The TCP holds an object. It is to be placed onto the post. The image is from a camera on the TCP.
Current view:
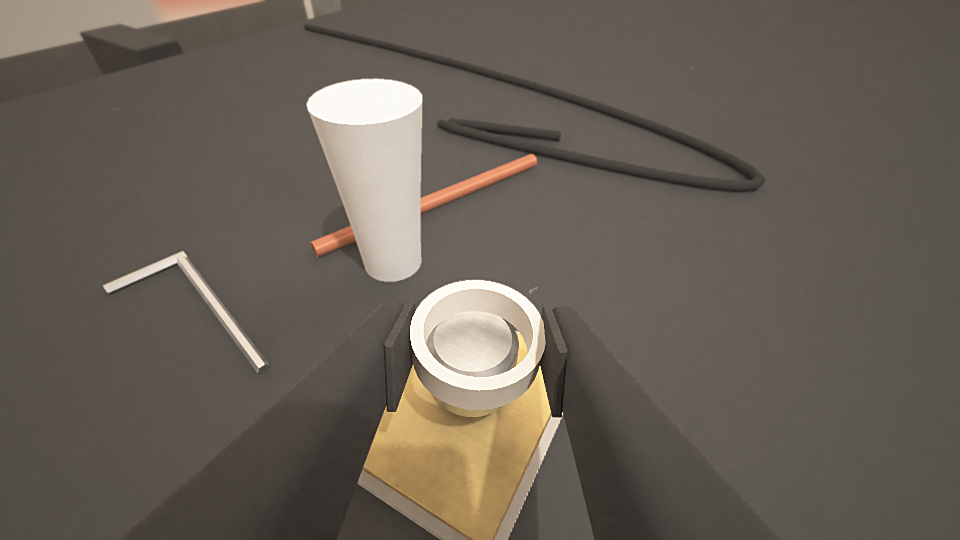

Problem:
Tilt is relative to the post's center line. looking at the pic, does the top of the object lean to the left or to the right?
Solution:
right
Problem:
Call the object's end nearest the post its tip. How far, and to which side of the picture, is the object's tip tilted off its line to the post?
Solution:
2° to the left
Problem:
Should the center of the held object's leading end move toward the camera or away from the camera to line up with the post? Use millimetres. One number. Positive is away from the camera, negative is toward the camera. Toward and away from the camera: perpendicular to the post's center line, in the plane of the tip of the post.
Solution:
+6.7
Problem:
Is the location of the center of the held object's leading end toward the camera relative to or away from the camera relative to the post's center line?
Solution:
toward
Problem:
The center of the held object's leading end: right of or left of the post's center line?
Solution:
right
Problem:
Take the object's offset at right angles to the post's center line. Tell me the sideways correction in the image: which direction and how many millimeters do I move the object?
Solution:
Left, 1.0 mm
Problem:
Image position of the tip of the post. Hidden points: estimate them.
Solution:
[472, 337]
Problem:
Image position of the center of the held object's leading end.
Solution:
[476, 350]
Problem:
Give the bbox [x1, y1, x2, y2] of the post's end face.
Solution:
[433, 308, 512, 371]
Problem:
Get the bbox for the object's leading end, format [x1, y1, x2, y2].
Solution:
[412, 302, 539, 410]
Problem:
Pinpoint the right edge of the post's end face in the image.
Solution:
[512, 338]
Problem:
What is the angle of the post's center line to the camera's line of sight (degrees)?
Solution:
37
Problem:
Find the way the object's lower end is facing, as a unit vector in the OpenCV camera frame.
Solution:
[-0.06, 0.71, 0.70]
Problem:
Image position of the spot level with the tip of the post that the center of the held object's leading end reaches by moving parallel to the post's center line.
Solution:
[476, 358]
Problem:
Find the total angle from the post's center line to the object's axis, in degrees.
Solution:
2
